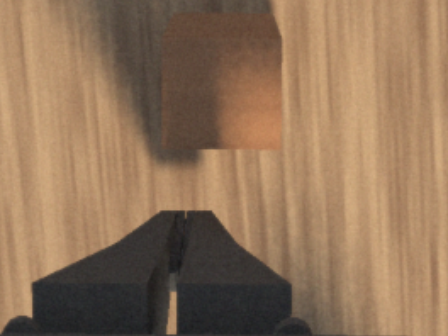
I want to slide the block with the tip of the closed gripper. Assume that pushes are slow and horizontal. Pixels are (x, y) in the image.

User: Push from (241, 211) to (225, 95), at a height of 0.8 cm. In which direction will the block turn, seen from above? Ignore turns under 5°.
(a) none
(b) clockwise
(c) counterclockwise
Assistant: a
